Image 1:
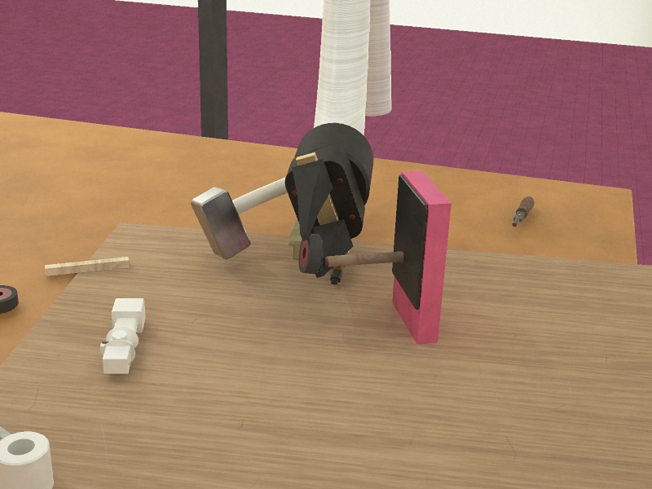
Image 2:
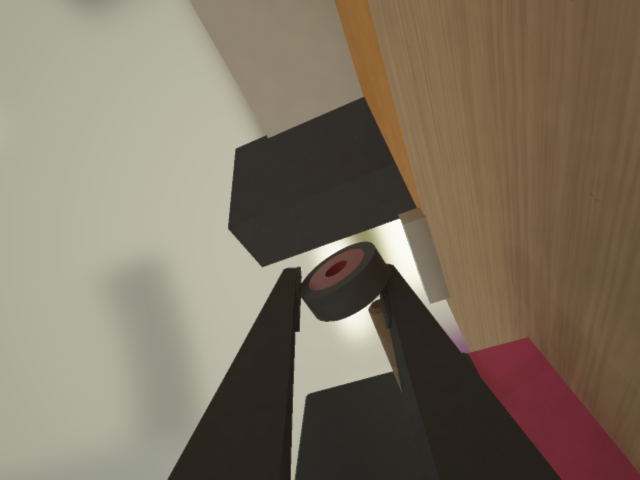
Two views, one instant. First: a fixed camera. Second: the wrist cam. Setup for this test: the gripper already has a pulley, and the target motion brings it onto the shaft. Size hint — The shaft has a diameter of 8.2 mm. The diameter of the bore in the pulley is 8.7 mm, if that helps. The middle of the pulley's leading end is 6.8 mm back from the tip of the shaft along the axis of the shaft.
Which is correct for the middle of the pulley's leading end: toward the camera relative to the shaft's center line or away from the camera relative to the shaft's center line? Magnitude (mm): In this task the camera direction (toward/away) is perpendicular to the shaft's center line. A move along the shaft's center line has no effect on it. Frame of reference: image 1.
Toward, 4.0 mm
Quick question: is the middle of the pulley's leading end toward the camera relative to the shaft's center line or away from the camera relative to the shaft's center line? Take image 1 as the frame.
Toward
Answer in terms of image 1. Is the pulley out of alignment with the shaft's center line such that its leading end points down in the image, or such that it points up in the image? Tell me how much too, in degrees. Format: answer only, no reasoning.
Down, 9.8°
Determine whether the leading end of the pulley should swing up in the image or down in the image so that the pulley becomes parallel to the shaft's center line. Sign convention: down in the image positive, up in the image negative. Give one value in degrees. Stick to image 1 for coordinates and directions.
-9.8
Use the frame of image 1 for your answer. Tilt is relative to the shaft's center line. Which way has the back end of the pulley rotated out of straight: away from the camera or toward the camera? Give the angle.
Toward the camera, 4.9°
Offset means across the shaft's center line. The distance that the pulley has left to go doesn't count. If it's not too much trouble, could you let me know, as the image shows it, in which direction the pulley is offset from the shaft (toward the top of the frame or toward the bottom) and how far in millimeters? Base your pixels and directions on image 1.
Toward the top of the frame, 5.9 mm
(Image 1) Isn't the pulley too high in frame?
Yes
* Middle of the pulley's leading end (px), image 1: [317, 254]
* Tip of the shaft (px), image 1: [325, 261]
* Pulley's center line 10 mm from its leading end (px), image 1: [304, 253]
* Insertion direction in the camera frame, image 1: [0.98, -0.06, 0.21]
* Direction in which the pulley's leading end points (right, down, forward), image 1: [0.95, 0.11, 0.29]
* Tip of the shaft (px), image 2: [378, 303]
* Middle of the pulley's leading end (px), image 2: [351, 291]
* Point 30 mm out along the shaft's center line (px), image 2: [347, 226]
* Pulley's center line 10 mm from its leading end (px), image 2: [336, 269]
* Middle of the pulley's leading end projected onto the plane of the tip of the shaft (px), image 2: [358, 308]
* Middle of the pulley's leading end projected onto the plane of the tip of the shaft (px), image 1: [326, 253]
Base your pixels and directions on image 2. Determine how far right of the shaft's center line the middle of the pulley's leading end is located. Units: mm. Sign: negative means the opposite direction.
-6.8
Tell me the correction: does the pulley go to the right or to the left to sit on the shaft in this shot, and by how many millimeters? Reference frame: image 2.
To the right, 6.8 millimeters
